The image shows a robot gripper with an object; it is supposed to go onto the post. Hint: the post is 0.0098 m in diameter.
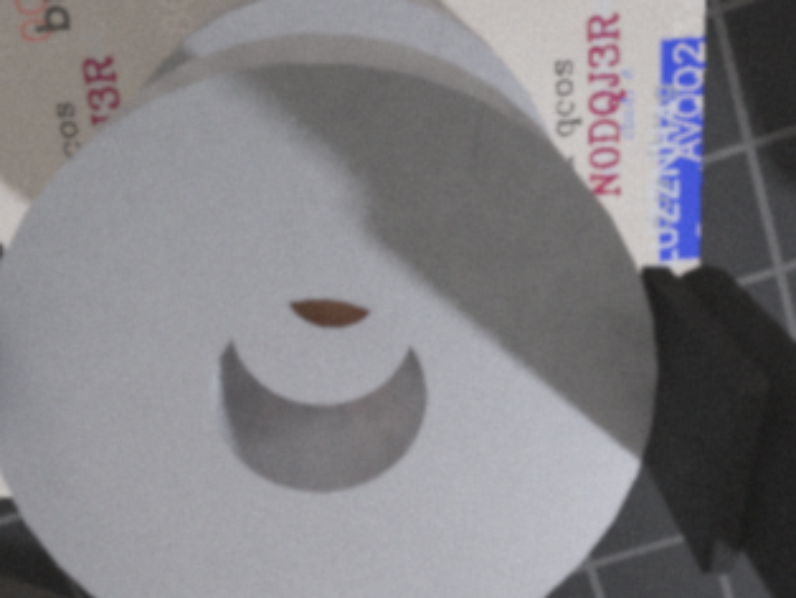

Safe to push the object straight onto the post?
Yes. It's lined up and straight, so slide it straight on.
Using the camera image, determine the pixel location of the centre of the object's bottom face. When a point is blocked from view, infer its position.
x=322, y=322
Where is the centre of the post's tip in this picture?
x=333, y=281
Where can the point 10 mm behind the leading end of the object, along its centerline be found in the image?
x=320, y=371
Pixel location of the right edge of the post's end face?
x=384, y=282
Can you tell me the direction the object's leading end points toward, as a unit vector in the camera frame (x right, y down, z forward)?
[-0.01, -0.32, 0.95]
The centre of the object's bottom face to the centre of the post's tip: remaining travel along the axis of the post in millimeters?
8 mm
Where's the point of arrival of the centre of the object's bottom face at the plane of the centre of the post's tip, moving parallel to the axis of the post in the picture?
x=323, y=290
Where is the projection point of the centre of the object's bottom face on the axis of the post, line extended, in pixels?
x=332, y=312
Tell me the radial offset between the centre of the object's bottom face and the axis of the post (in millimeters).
1 mm
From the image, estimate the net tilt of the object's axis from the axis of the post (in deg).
0.0 degrees
